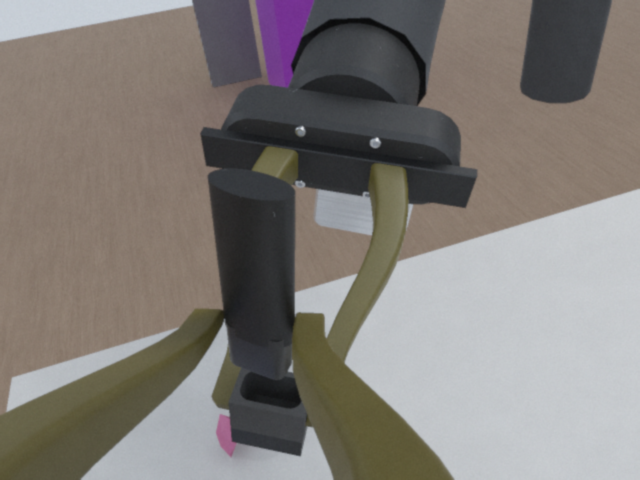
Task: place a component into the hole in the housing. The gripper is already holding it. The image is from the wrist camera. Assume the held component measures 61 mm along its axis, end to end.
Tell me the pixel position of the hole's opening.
(272, 389)
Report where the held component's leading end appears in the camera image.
(261, 361)
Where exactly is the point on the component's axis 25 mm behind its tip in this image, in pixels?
(257, 300)
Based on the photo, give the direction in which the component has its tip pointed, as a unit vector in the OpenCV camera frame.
[-0.03, 0.77, 0.63]
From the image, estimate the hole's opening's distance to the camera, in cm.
17.3 cm
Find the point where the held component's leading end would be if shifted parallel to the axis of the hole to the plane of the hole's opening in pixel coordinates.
(261, 398)
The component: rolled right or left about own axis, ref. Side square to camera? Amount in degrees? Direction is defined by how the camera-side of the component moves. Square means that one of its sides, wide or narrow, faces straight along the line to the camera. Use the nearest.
29.3° left
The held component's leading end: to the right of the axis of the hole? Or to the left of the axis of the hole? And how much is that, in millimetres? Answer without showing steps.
3.4 mm left
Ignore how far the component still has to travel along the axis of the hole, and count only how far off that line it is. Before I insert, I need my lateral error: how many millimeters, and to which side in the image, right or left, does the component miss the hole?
3.4 mm, left
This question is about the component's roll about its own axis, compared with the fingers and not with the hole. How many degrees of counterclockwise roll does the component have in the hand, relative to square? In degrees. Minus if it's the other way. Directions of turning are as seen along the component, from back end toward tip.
-20.5
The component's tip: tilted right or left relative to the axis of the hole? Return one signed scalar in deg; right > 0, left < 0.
1.8
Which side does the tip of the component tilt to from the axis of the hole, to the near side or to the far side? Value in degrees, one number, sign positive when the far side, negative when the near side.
-1.3
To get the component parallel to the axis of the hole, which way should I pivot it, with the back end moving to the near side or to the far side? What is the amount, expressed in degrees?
1.3° to the near side
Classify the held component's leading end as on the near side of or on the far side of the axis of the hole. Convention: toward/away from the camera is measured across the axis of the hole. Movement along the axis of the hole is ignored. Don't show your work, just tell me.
Near side
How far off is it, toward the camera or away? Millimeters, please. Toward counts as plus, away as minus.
+3.3 mm
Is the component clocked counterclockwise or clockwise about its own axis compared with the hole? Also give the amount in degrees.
11.1° clockwise
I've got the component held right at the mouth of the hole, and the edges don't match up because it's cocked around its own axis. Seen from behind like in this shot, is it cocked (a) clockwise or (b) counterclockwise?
a
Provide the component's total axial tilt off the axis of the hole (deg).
2.2
